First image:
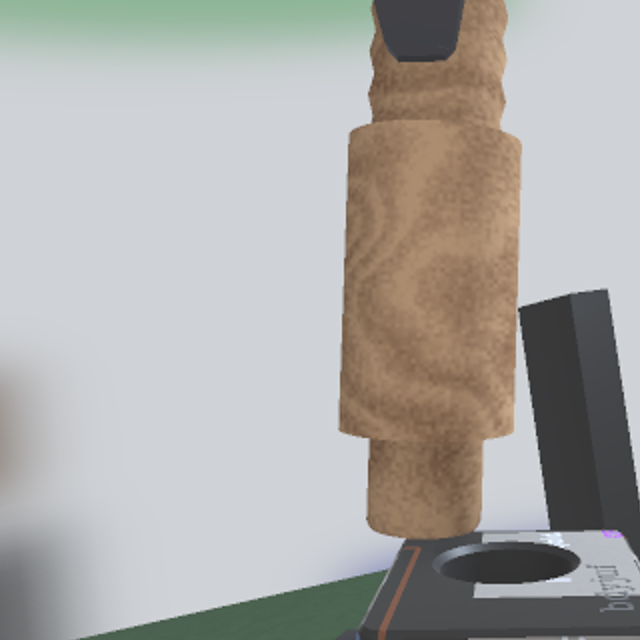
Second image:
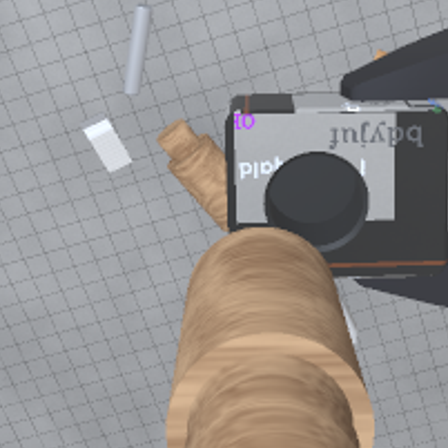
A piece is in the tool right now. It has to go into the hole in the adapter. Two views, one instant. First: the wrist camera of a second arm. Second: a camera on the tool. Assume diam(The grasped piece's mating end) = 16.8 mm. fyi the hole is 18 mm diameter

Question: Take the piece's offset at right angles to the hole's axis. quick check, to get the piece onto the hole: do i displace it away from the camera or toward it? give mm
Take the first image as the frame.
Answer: toward the camera, 12 mm

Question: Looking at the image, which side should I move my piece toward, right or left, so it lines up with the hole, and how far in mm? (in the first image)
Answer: Right, 12 mm

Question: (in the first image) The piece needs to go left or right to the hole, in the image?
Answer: Right

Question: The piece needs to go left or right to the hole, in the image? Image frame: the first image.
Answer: Right

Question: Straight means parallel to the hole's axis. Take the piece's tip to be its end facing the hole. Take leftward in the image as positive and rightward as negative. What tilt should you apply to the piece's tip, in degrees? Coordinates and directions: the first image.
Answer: -2°
